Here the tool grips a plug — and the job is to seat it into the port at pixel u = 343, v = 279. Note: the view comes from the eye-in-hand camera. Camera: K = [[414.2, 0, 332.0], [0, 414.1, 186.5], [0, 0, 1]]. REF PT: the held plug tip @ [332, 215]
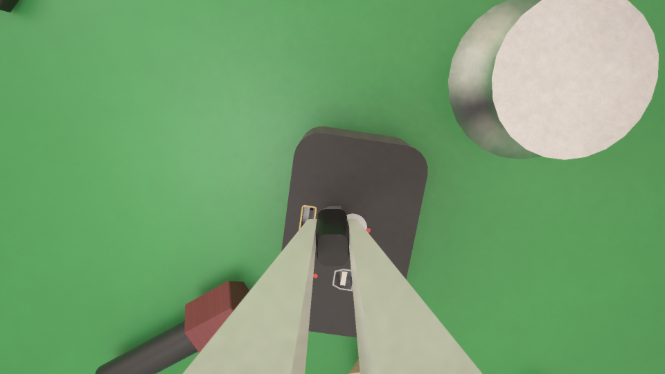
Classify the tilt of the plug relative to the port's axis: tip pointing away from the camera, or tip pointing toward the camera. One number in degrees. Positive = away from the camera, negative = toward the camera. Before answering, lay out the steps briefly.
If it were straight, the plug would be seen about 17° from end-on
It's seen about 17° from end-on
Its back end leans 17 - 17 = 0°
Answer: 0
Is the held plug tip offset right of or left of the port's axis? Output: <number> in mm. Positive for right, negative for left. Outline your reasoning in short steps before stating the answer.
Tip at [332, 215], port at [343, 279]
Gap along the axis ≈ 2.9 mm
Pushed straight in, it lands at [332, 213]
Its miss has a component of 9.4 px left
Scale that way ≈ 2.36 px/mm
Offset = 9.4 / 2.36 = 4.0 mm
Answer: -4.0
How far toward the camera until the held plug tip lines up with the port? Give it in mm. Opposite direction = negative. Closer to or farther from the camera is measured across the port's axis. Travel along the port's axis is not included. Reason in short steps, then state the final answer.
Tip at [332, 215], port at [343, 279]
Gap along the axis ≈ 2.9 mm
Pushed straight in, it lands at [332, 213]
Its miss has a component of 66.6 px toward the camera
Scale that way ≈ 2.22 px/mm
Offset = 66.6 / 2.22 = 30.0 mm
Answer: -30.0
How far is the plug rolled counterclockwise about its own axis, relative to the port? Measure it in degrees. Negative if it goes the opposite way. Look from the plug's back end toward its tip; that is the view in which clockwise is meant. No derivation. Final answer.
8
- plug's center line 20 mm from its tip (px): [332, 231]
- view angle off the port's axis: 26°
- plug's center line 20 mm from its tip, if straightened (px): [331, 231]
